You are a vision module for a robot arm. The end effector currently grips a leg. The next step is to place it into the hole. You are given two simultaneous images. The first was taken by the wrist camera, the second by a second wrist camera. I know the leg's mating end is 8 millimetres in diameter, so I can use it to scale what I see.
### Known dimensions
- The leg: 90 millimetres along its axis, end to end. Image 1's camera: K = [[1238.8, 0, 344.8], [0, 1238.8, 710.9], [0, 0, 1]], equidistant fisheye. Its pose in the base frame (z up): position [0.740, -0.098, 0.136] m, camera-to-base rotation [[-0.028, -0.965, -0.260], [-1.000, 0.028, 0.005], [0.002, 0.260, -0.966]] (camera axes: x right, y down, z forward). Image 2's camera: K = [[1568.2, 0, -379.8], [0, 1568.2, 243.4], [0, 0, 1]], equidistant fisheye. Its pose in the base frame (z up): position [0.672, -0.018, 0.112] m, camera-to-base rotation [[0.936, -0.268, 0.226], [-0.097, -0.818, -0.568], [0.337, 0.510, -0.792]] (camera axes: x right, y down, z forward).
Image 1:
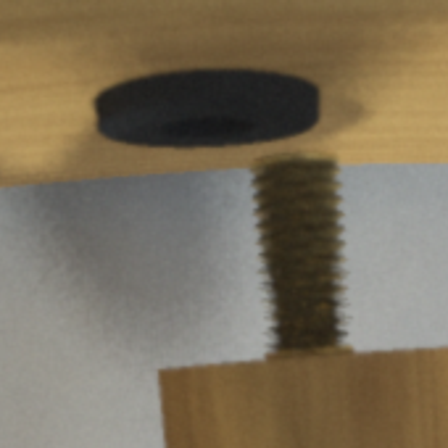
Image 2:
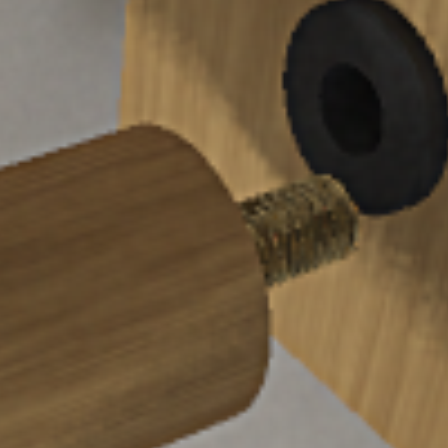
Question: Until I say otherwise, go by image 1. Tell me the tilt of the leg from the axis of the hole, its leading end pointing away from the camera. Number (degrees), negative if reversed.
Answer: -1
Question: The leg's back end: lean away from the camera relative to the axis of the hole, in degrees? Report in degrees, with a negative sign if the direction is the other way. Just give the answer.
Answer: 1
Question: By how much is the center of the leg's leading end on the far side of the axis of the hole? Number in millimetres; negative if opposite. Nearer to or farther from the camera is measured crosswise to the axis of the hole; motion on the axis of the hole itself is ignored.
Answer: -4.3
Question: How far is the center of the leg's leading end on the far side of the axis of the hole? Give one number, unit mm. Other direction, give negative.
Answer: -4.3
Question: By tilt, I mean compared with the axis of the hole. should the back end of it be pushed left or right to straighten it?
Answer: left
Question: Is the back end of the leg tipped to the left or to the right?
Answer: right
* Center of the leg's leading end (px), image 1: (294, 159)
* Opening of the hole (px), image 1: (208, 127)
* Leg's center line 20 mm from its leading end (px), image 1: (311, 390)
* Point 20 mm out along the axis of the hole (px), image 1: (215, 349)
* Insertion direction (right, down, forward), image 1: [-0.03, -0.97, -0.26]
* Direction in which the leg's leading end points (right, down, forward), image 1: [-0.07, -0.96, -0.29]
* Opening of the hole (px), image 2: (350, 110)
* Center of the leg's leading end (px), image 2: (333, 215)
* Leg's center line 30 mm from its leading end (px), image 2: (47, 321)
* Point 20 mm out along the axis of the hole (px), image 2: (175, 166)
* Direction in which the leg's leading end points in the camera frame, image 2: [0.94, -0.29, 0.18]
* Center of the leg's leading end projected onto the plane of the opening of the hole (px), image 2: (365, 203)
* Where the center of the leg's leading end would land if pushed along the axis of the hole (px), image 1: (293, 114)
